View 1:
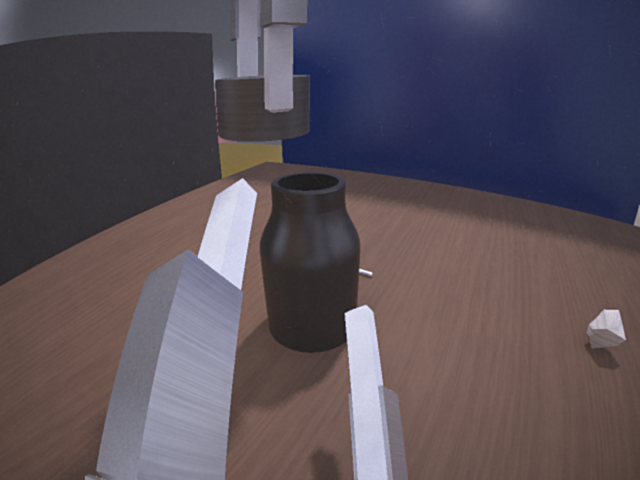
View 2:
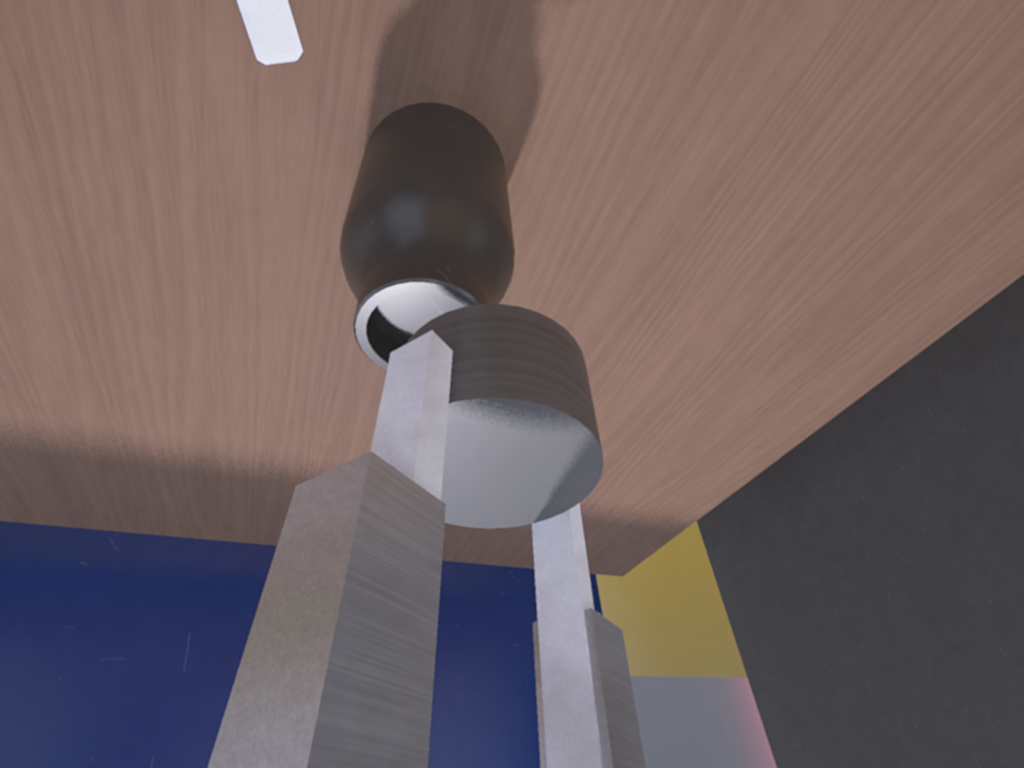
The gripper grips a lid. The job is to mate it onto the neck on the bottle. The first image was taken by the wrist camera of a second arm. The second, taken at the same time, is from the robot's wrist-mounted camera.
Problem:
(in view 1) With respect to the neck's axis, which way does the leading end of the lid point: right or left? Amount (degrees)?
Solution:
left, 1°
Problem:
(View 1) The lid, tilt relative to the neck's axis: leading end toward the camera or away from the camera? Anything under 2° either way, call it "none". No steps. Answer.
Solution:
away
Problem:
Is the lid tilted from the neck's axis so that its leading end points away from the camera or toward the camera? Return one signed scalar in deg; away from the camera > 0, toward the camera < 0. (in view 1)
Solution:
3
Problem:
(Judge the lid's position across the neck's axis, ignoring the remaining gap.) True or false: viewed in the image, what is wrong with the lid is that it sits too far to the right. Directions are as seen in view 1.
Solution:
False
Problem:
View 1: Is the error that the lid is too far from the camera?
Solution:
No
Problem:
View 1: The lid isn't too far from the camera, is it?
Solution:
No, it isn't.
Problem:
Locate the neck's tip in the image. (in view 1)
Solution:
(308, 181)
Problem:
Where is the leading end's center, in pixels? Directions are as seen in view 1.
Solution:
(263, 131)
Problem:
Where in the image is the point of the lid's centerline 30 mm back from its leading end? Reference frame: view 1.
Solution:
(262, 78)
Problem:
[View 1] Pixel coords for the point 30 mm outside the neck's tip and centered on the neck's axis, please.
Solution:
(307, 132)
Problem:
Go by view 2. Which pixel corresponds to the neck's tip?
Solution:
(423, 335)
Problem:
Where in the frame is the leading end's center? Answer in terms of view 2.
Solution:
(492, 378)
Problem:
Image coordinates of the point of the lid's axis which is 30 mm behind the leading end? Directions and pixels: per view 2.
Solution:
(493, 469)
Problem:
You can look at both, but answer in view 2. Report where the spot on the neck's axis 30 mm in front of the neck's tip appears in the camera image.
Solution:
(418, 405)
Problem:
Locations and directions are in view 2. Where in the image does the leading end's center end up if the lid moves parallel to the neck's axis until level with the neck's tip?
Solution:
(488, 301)
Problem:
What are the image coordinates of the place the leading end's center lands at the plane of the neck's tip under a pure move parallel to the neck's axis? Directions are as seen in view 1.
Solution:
(267, 187)
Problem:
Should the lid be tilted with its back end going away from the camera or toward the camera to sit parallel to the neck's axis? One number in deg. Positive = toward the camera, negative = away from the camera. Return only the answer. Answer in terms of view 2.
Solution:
-3
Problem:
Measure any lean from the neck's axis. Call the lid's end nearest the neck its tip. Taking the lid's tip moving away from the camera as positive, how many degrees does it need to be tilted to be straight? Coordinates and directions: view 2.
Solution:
-3°
